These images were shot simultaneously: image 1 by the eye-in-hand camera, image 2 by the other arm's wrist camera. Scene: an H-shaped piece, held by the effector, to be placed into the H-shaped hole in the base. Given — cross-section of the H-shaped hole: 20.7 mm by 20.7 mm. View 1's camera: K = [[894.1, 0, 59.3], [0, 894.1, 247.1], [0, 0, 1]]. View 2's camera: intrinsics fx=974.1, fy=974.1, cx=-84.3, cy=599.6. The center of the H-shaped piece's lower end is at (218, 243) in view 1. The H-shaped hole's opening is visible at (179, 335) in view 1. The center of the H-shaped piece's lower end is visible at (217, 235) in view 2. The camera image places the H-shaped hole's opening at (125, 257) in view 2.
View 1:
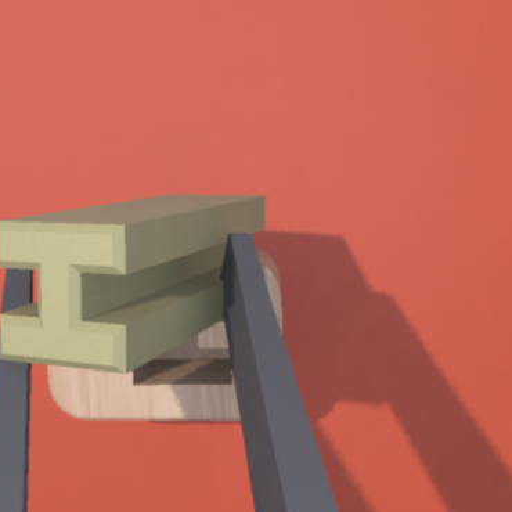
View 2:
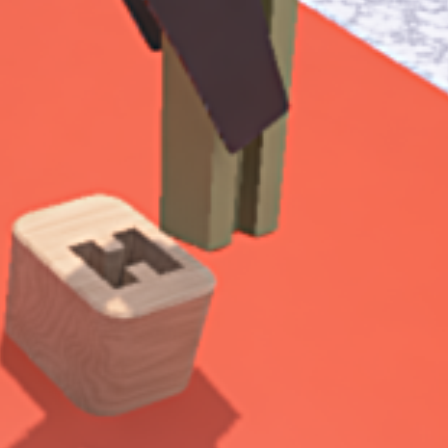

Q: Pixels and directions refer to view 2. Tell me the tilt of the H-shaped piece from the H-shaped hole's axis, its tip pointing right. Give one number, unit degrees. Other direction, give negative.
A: 11
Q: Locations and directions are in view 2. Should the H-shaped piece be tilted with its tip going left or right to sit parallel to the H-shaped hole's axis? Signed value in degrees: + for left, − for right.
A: 11
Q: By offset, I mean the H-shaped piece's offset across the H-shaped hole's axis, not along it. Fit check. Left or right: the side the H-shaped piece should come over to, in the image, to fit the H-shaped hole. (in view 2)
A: Left
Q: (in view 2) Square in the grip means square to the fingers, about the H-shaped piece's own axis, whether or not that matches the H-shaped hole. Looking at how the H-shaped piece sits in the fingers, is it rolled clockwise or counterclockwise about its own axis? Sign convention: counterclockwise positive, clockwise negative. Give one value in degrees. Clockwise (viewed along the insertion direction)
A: 1
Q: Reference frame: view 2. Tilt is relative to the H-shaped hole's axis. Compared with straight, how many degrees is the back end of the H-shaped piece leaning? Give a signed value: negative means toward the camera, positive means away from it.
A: +10°
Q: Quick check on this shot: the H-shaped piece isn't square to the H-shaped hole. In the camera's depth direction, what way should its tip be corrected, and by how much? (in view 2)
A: Away from the camera, 10°
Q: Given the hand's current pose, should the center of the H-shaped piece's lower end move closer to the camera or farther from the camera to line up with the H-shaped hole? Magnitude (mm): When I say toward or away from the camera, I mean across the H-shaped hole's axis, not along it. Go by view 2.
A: 6.6 mm closer
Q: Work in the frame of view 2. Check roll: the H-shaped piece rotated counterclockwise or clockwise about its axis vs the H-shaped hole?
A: Clockwise
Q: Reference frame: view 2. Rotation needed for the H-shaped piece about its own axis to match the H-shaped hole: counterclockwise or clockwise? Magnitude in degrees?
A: 3° counterclockwise
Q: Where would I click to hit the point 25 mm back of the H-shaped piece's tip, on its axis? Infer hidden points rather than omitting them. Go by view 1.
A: (171, 259)
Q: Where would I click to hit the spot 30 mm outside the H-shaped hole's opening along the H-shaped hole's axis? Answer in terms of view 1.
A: (161, 365)
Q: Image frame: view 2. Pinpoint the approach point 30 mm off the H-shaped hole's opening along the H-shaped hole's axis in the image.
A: (148, 133)
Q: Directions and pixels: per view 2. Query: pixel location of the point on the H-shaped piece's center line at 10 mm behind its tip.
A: (219, 191)
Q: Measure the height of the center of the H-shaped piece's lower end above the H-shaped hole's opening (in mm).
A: 5.6
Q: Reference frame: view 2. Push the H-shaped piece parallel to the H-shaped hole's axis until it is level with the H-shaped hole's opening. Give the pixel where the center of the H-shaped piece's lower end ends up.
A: (211, 256)
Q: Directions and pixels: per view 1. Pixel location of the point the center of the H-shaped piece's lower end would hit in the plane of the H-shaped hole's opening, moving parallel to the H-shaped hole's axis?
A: (219, 241)
